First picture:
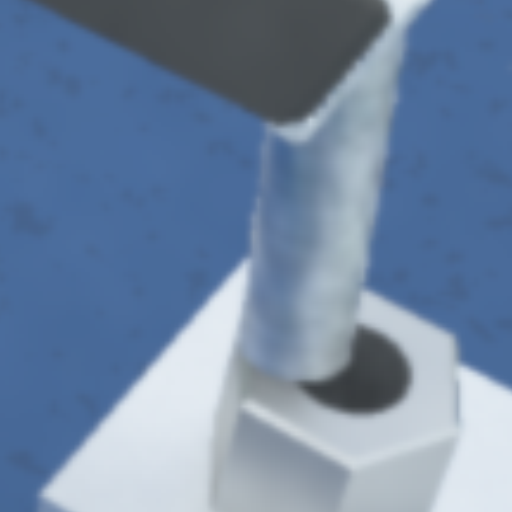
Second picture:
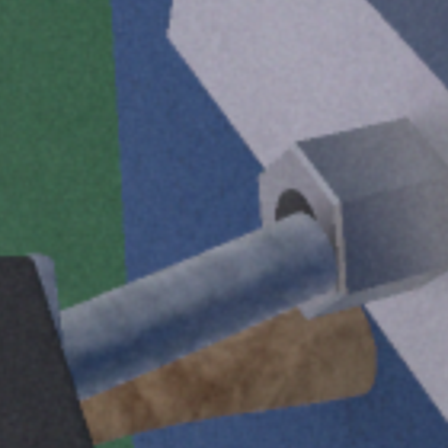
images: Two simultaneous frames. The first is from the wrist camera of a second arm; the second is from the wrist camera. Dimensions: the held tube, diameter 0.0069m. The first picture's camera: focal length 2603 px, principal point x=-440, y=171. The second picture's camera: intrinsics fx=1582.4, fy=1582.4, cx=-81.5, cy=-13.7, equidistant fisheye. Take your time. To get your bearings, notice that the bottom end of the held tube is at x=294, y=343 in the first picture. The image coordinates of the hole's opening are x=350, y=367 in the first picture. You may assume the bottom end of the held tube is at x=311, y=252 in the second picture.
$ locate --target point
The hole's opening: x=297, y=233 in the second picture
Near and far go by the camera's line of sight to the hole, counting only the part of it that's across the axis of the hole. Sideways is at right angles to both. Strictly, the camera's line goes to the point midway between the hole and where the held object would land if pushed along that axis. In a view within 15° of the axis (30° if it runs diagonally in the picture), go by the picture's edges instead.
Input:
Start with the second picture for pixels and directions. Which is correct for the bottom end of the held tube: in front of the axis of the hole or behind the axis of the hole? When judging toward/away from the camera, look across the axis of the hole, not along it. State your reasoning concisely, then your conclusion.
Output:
The second picture: leading end at x=311, y=252, hole at x=297, y=233
The first picture: leading end at x=294, y=343, hole at x=350, y=367
Let g be the gap along the axis, d the offset away from the second picture's camera, and s the offset downward in the second picture
s ≈ 1.8 mm
In the second picture it looks -0.8 mm out along the axis: 0.89 g + 0.46 d = -0.8
In the first picture it looks -3.6 mm across the axis (right is positive): 0.84 d - 0.54 s = -3.6
Solving: g = 0.7 mm, d = -3.1 mm
Answer: In front
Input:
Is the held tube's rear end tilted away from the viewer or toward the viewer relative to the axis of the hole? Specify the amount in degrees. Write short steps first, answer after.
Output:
If it were straight, the held tube would be seen about 62° from end-on
It's seen about 61° from end-on
Its rear end leans 62 - 61 = 1° toward the viewer, so its leading end points away from the viewer
Answer: 1° toward
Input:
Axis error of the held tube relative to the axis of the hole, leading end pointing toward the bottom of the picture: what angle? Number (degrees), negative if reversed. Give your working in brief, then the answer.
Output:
Leading end at x=311, y=252
20 mm back along its center line: x=97, y=345
If it were straight, that would be at x=84, y=307
The difference has a component of 39.3 px toward the bottom of the picture
At about 13.11 px/mm, that's 39.3 / 13.11 = 3.0 mm
Its rear end leans asin(3.0 / 20) = 9° that way, so its leading end points toward the top of the picture
Answer: -9
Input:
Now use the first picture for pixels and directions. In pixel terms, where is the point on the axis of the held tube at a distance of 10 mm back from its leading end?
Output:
x=313, y=222
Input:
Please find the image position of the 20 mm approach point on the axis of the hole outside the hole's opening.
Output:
x=419, y=150
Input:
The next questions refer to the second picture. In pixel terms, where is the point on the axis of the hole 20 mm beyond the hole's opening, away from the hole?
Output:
x=75, y=285
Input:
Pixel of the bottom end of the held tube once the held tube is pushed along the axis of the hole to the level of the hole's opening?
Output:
x=320, y=250
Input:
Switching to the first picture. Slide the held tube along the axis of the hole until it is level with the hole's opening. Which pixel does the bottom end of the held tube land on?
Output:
x=292, y=351
